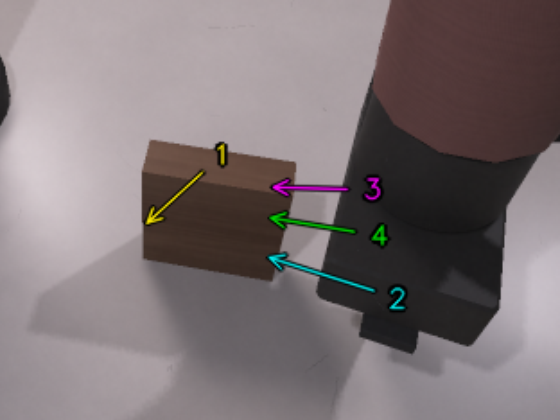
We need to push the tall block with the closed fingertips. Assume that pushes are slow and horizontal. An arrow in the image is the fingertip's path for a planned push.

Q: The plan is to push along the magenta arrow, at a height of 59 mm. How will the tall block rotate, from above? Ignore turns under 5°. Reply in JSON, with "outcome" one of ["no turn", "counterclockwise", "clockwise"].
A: {"outcome": "no turn"}
